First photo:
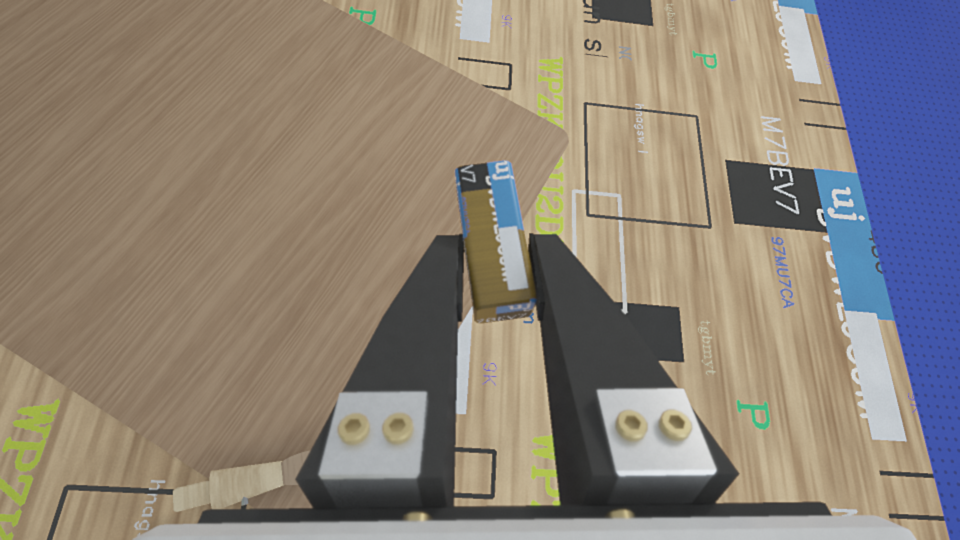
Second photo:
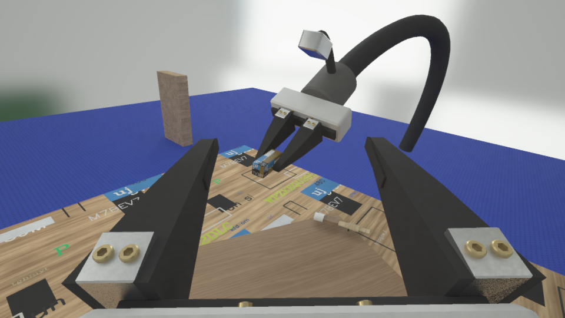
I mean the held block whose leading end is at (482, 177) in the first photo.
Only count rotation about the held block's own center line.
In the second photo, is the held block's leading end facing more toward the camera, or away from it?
Toward
